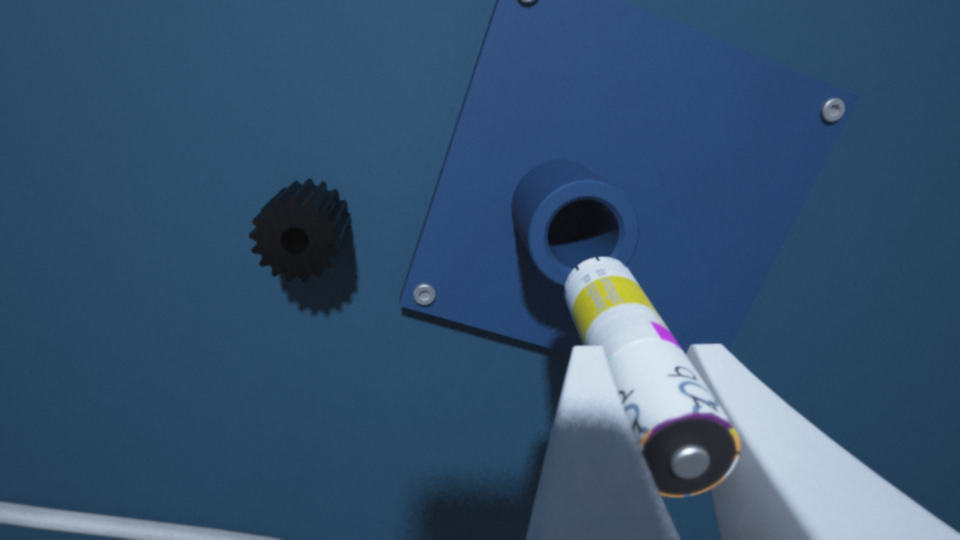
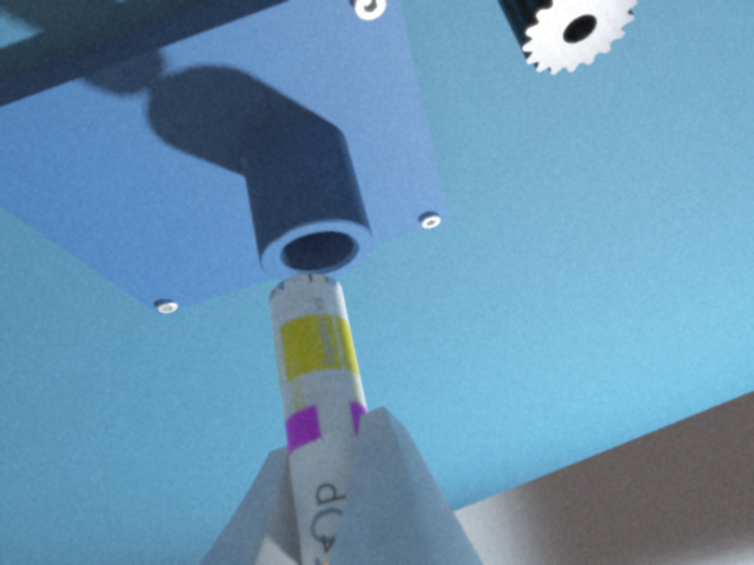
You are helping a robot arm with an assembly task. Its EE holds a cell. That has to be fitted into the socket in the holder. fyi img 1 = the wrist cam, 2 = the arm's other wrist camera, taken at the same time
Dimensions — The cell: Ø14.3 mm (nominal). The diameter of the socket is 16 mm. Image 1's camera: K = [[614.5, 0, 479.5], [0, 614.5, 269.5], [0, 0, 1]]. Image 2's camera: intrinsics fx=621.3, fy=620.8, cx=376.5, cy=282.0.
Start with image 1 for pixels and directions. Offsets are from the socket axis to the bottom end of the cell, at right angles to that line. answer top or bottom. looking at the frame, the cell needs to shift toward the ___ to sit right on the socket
top
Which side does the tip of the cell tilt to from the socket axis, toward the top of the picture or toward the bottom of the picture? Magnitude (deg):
Up, 6°
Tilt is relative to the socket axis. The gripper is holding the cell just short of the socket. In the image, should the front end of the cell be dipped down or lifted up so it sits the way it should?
down
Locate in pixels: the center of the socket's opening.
[584, 236]
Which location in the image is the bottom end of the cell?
[598, 287]
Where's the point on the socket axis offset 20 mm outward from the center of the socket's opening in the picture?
[610, 265]
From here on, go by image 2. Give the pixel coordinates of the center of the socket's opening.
[318, 255]
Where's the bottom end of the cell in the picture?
[305, 293]
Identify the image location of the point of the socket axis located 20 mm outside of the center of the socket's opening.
[337, 339]
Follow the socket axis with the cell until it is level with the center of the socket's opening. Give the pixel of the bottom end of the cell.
[294, 243]
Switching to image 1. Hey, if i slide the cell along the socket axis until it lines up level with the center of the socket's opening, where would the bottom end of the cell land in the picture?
[584, 269]
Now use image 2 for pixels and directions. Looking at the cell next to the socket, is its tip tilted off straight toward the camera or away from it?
Its tip is tilted off away from the camera.
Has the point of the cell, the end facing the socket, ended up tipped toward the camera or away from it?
Away from it
